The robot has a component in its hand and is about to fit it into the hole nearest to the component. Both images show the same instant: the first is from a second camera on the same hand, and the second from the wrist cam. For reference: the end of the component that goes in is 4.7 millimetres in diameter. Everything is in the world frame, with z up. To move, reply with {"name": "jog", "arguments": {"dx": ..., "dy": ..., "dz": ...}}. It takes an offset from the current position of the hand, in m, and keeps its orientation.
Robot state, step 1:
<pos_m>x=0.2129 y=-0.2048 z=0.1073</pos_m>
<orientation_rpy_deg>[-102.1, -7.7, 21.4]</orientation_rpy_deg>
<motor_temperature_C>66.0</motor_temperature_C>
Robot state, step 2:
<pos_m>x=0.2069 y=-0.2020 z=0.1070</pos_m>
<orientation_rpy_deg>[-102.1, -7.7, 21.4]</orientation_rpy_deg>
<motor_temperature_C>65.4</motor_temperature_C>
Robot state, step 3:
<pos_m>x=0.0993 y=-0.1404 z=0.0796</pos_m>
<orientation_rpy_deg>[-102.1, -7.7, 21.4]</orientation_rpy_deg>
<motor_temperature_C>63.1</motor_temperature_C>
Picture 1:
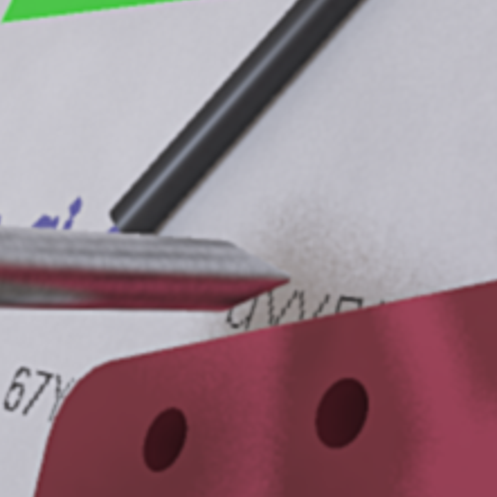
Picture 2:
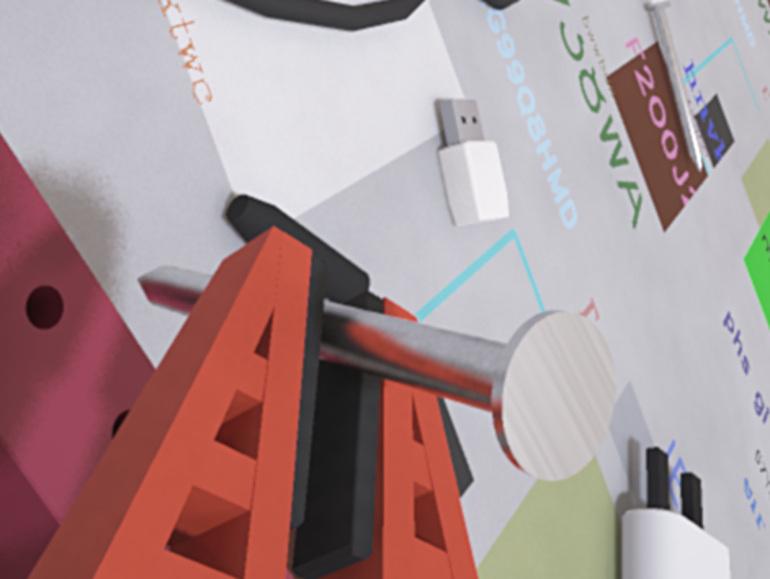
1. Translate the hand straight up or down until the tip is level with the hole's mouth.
{"name": "jog", "arguments": {"dx": 0.0000, "dy": 0.0000, "dz": -0.0099}}

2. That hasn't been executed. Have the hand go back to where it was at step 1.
{"name": "jog", "arguments": {"dx": 0.1136, "dy": -0.0644, "dz": 0.0277}}

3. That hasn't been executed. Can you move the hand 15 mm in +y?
{"name": "jog", "arguments": {"dx": 0.0000, "dy": 0.0150, "dz": 0.0000}}
